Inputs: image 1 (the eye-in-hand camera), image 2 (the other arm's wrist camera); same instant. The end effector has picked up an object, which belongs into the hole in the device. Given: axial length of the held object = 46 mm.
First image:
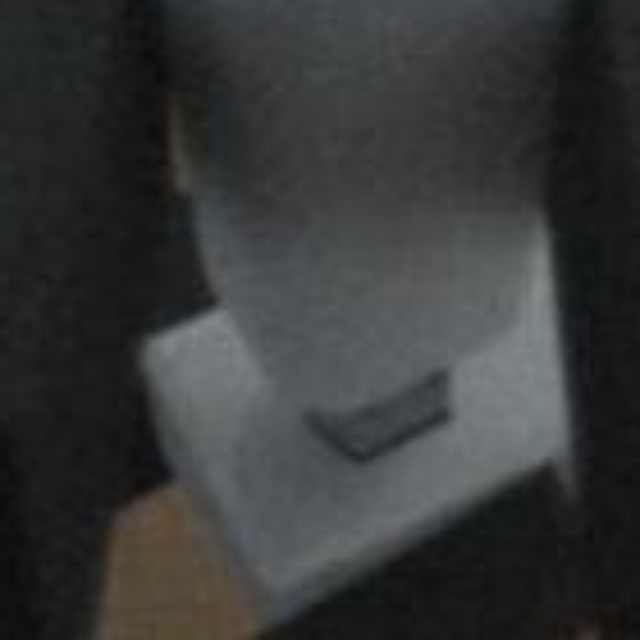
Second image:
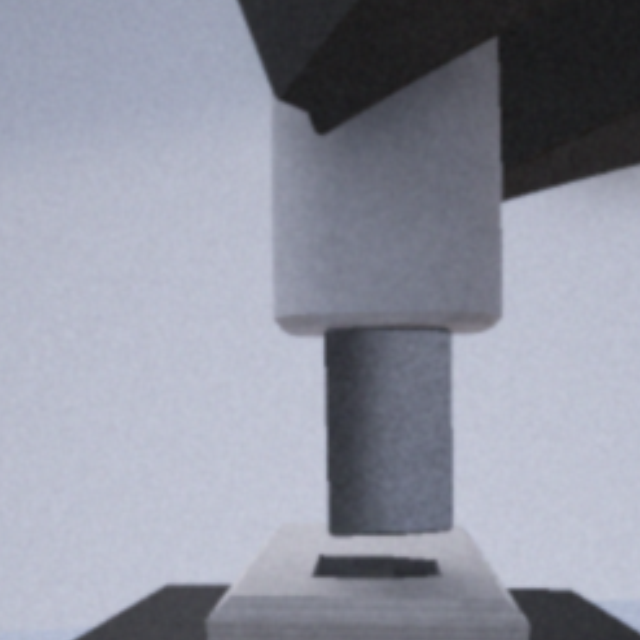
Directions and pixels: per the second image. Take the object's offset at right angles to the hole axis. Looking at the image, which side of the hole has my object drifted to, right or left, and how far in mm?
Right, 1 mm

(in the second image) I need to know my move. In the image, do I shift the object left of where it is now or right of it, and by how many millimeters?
Left of it, 1 mm

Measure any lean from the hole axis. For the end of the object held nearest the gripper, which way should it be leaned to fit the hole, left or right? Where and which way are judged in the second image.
right

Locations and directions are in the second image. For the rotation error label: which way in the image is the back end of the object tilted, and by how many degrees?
Left, 2.0°
